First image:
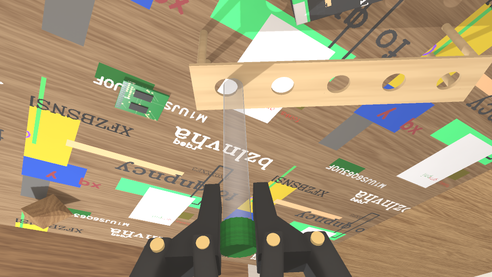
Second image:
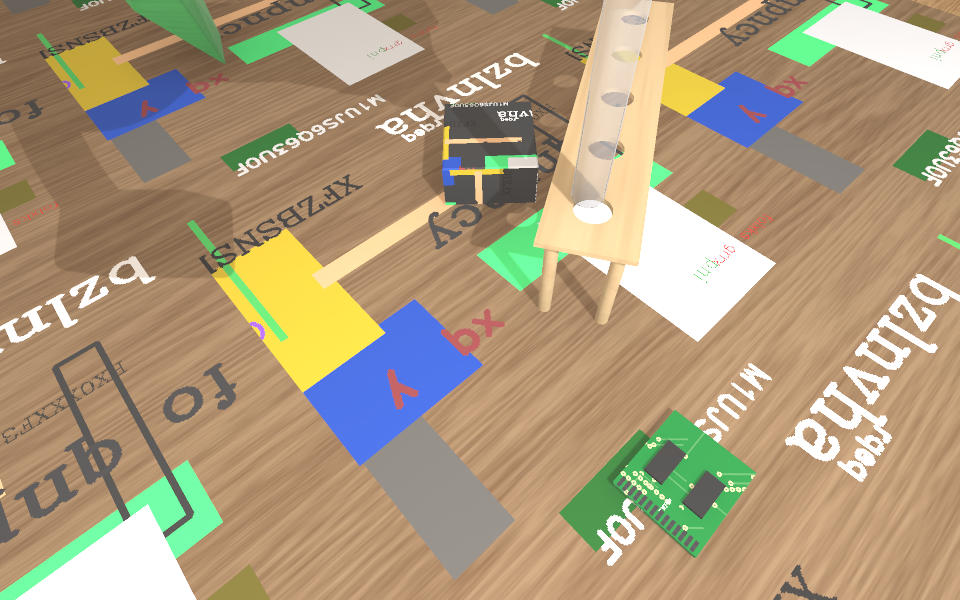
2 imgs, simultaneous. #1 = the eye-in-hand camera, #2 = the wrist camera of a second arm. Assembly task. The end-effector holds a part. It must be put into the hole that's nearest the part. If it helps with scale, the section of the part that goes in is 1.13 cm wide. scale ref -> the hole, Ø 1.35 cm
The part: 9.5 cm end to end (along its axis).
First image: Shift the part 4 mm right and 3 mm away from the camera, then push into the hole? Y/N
No. That move goes the wrong way. Shift the part 4 mm left and 3 mm away from the camera. Then guide it straight in.
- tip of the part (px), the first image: (233, 85)
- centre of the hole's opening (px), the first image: (226, 88)
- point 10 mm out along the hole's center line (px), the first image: (226, 99)
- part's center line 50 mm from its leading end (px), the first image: (235, 155)
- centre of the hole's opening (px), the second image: (592, 209)
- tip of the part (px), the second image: (587, 197)
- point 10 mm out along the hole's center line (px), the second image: (597, 187)
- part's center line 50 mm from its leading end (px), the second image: (616, 56)
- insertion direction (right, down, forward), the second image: [0.02, 0.58, 0.82]
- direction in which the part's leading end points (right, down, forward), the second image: [0.02, 0.58, 0.81]
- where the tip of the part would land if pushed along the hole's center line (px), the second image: (586, 199)
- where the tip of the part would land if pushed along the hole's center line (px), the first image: (233, 84)
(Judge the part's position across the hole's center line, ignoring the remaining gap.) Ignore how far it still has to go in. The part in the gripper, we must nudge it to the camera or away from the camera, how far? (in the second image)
To the camera, 4 mm.
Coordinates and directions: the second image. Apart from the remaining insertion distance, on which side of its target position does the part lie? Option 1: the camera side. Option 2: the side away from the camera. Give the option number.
2
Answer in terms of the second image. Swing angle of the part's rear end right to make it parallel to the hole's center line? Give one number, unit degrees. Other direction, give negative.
0
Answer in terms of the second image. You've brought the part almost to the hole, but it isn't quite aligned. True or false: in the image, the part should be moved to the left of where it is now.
False
